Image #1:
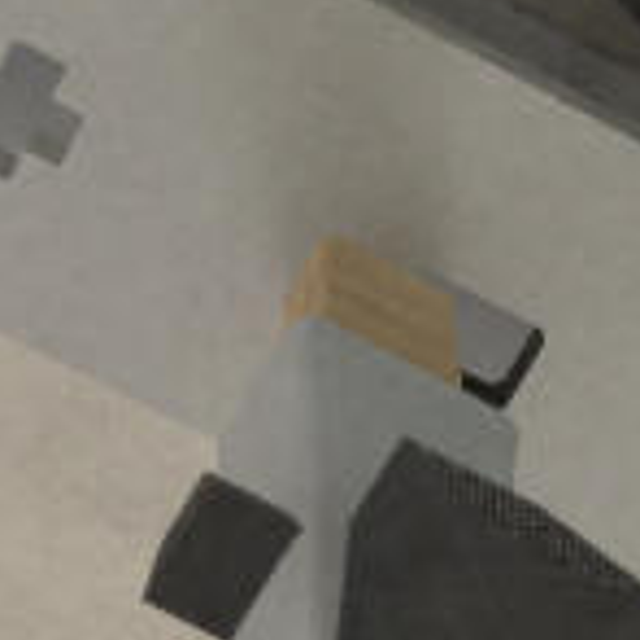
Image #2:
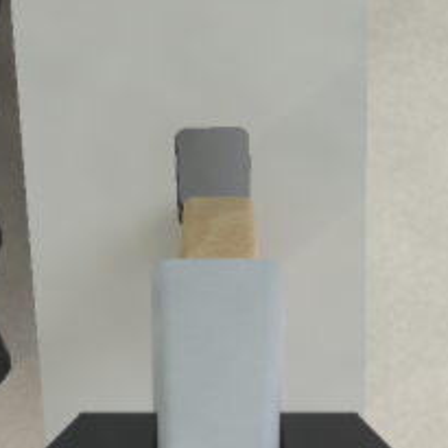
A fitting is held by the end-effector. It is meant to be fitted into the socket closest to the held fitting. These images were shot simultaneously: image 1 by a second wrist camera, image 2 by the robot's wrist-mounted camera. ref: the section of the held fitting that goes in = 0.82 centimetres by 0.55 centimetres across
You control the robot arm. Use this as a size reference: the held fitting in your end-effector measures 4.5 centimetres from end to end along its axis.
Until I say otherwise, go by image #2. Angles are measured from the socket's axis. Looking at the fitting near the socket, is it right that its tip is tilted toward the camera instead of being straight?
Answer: No
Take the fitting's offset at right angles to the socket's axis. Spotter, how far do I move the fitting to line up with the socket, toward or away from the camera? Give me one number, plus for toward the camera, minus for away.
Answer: +5.5 mm
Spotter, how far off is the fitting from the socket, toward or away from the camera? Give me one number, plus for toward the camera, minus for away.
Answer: -5.5 mm
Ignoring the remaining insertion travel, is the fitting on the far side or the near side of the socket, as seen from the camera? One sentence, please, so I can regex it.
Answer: It is on the far side.
